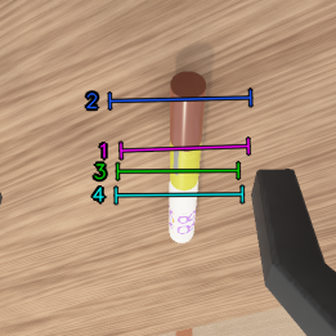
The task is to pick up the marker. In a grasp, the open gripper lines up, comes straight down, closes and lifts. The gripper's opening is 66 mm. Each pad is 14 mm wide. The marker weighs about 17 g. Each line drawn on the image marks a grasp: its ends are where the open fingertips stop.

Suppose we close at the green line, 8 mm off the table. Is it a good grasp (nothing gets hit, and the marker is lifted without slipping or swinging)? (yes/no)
yes
